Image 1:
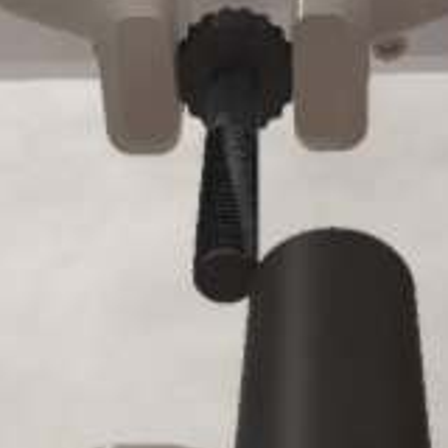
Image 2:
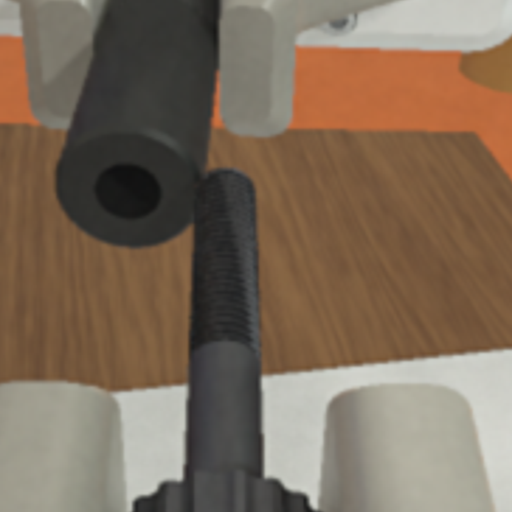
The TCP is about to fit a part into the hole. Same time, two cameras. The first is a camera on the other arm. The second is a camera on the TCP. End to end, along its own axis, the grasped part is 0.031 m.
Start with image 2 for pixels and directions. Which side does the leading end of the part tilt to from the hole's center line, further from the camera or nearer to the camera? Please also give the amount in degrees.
nearer, 1.1 deg

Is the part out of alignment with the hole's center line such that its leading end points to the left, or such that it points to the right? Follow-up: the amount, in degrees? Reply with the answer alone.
left, 3.0 deg

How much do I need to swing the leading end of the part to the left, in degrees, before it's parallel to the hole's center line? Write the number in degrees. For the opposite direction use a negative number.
-3.0

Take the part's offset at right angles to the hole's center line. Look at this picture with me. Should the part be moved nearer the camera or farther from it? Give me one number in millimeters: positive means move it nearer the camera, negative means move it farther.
-1.6 mm

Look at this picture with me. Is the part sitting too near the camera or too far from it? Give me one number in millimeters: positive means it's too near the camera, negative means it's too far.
+1.6 mm
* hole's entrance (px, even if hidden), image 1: [332, 292]
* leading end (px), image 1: [225, 278]
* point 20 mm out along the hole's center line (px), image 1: [332, 128]
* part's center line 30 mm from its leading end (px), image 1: [235, 66]
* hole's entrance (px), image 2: [128, 191]
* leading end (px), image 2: [225, 191]
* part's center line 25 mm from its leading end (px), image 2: [223, 498]
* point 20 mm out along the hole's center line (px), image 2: [79, 409]
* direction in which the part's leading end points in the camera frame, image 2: [0.00, -0.60, 0.80]
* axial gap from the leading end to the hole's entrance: 0.5 mm
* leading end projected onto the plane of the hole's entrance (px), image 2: [225, 187]
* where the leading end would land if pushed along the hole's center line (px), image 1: [224, 283]

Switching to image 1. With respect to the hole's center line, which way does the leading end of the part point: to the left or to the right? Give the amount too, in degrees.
right, 2.7 deg

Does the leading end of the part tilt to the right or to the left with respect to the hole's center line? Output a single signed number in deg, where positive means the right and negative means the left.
2.7
